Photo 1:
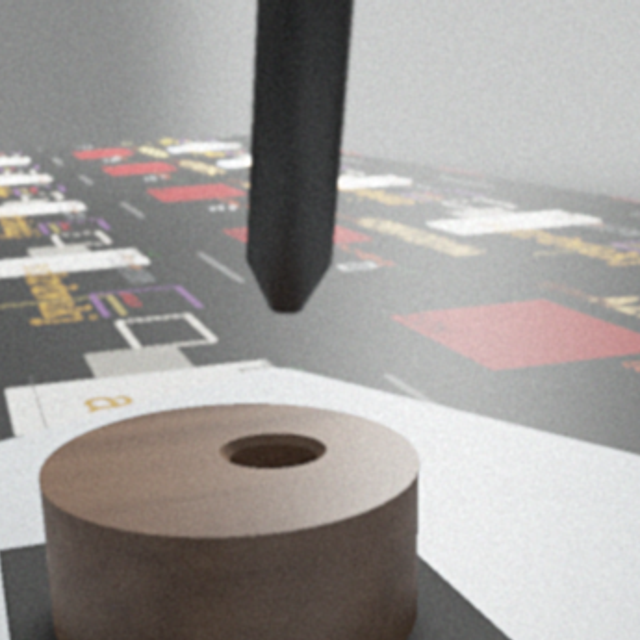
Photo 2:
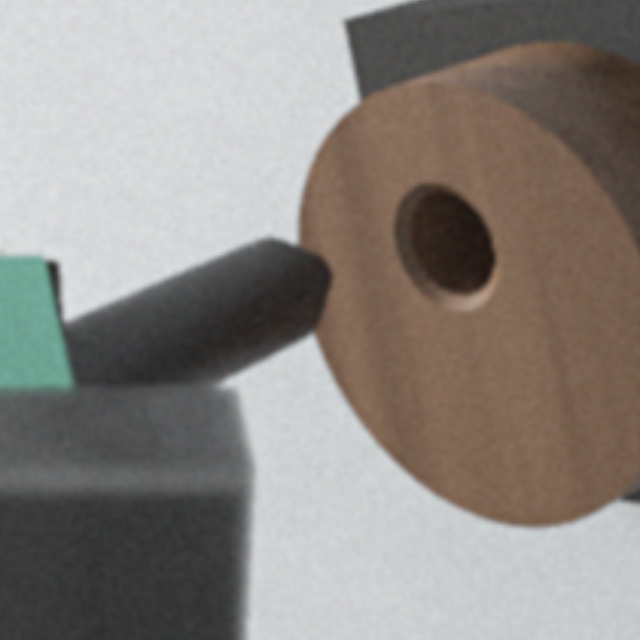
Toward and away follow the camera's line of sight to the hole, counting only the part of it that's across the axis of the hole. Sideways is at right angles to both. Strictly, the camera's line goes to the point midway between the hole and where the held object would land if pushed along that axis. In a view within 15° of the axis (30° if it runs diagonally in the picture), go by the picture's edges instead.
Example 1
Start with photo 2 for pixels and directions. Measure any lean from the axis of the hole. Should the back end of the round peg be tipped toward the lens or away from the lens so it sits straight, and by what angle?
Away from the lens, 11°

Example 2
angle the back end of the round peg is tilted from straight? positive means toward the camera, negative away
+11°

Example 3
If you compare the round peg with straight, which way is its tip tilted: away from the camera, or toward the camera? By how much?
Away from the camera, 11 degrees

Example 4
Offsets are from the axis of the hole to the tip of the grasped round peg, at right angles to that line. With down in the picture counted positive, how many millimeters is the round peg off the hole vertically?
-2.5 mm

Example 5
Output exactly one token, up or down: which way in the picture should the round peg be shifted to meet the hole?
down

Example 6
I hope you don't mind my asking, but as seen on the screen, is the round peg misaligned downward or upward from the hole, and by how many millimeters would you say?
Upward, 2.5 mm
